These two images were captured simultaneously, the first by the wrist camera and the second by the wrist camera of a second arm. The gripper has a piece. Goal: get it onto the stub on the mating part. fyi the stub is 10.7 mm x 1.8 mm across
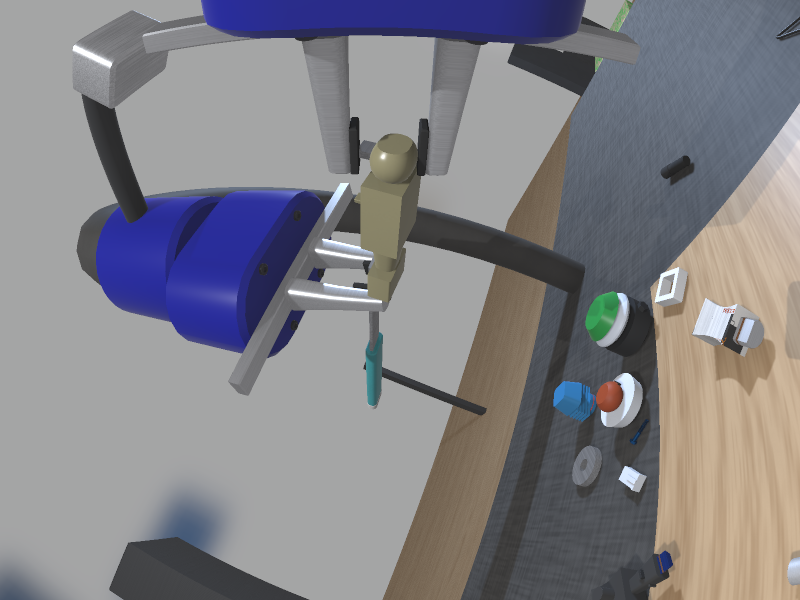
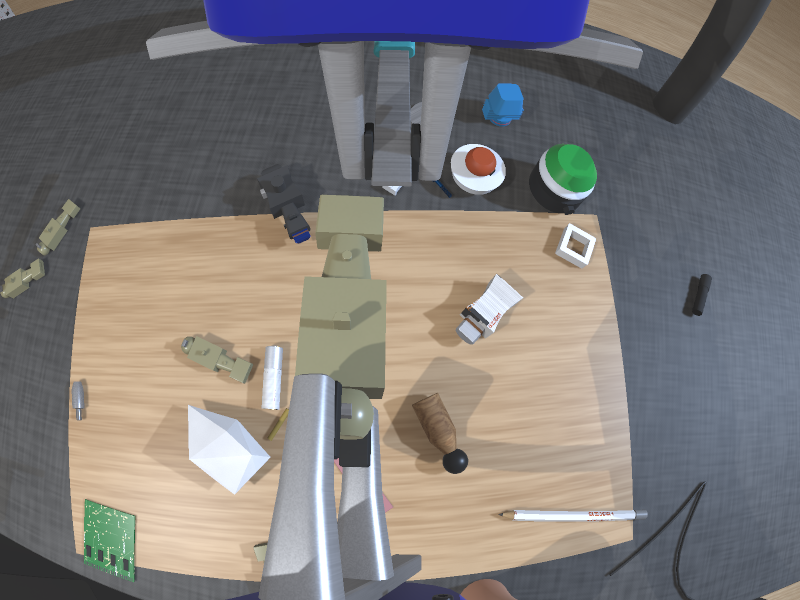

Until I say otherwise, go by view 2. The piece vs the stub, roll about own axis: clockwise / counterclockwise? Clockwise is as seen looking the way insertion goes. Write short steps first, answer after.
Across its leading end, its midline runs from (320, 203) to (383, 206)
Matched to the stub, that would run from (321, 204) to (383, 204)
So it's rolled about 4° clockwise
Answer: Clockwise
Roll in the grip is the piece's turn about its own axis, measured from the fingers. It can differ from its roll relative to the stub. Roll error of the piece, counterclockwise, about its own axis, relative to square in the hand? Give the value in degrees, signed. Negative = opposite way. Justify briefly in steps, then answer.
Across its leading end, its midline runs from (320, 203) to (383, 206)
Square in the fingers, that would run from (323, 209) to (381, 199)
So it's rolled about 20° clockwise
Answer: -20
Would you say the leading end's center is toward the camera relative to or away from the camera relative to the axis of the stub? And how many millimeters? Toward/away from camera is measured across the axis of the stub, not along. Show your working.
View 2: leading end at (351, 204), stub at (391, 183)
View 1: leading end at (386, 282), stub at (374, 258)
Let g be the gap along the axis, d the offset away from view 2's camera, and s the offset to the right in view 2
s ≈ -10.5 mm
In view 2 it looks 6.0 mm out along the axis: 0.76 g + 0.65 d + 0.04 s = 6.0
In view 1 it looks 4.5 mm across the axis (right is positive): 0.93 d + 0.36 s = 4.5
Solving: g = 0.8 mm, d = 8.9 mm
Answer: Away, 8.9 mm
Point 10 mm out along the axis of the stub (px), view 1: (374, 241)
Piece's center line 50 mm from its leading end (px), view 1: (392, 179)
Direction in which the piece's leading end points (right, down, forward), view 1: [-0.06, 0.60, 0.80]
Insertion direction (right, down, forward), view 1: [-0.05, 0.61, 0.79]
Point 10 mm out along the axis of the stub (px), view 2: (391, 213)
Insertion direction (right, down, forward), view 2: [0.00, -0.90, 0.44]
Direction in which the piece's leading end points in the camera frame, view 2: [0.00, -0.91, 0.42]
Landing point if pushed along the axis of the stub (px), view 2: (352, 202)
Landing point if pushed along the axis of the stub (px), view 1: (386, 284)
